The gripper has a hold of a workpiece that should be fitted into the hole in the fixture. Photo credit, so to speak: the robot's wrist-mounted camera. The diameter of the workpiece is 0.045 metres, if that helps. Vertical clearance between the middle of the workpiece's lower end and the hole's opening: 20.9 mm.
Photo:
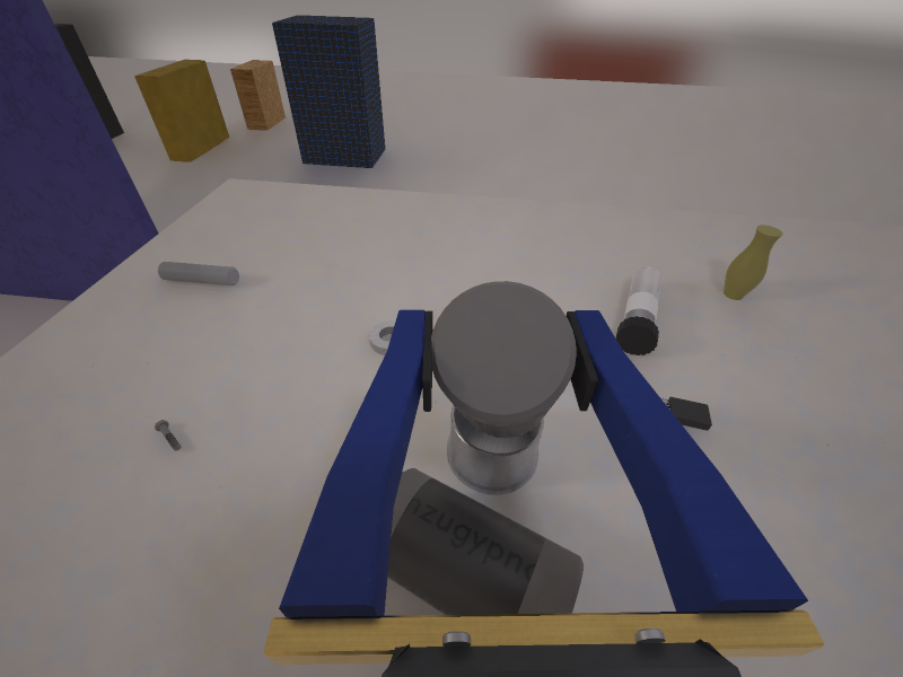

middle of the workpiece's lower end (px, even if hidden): x=503, y=391
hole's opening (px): x=497, y=414
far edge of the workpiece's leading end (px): x=508, y=351
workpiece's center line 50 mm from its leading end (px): x=502, y=370
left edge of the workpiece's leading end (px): x=462, y=385
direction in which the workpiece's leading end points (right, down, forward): [0.12, 0.30, 0.95]
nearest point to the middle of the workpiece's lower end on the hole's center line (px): x=501, y=388
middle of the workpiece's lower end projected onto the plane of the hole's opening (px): x=499, y=417
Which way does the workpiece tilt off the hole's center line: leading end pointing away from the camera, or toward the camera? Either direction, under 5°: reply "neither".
away
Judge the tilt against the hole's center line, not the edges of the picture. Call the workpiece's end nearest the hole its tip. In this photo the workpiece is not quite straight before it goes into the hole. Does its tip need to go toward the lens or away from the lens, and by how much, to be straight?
Toward the lens, 31°
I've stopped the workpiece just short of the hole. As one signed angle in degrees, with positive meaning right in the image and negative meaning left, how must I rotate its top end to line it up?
2°
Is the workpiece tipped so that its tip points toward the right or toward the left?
Its tip points toward the right.
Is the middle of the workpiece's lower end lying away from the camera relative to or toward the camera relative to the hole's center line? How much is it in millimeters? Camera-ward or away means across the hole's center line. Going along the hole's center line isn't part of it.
toward, 1 mm
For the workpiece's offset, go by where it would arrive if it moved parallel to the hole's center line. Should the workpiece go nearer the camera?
No
